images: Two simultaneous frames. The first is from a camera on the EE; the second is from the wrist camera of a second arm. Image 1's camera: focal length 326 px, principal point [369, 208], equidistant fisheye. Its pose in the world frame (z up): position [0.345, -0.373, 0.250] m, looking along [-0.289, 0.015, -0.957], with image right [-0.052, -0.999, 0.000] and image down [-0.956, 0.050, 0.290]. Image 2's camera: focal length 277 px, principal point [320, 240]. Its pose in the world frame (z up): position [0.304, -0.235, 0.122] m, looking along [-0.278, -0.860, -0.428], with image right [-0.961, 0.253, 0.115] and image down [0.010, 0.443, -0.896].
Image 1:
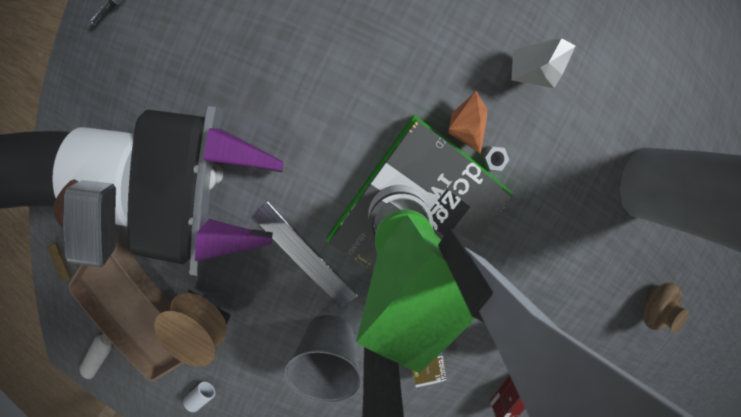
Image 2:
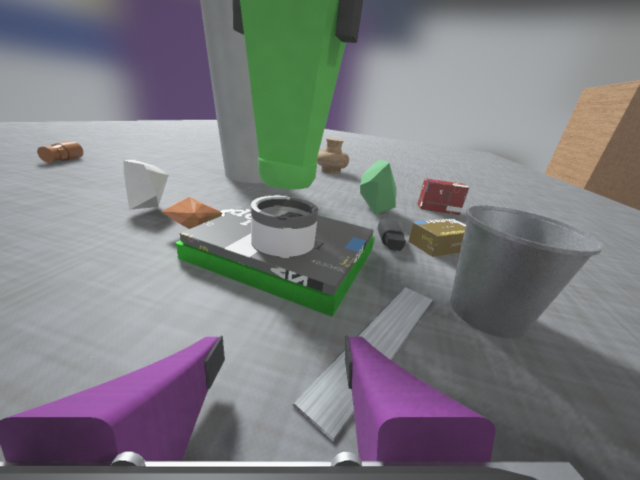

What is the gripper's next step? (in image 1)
It's lined up and straight, so slide it straight in.
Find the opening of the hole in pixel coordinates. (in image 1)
[401, 225]
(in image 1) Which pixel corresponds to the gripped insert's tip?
[403, 234]
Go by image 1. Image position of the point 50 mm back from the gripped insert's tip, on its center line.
[415, 278]
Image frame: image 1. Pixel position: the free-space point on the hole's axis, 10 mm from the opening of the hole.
[402, 231]
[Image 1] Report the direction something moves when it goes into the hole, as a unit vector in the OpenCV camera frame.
[0.00, -0.29, 0.96]
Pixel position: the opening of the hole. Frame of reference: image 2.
[285, 205]
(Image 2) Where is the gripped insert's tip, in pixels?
[286, 182]
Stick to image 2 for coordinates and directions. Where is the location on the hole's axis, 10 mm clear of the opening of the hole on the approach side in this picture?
[286, 189]
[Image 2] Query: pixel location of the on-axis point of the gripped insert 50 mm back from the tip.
[293, 81]
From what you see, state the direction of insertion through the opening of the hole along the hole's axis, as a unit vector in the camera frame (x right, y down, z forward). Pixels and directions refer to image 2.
[-0.11, 0.90, 0.43]
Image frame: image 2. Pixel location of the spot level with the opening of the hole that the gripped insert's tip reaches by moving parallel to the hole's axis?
[285, 205]
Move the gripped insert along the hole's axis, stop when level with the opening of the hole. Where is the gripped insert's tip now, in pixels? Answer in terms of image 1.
[401, 225]
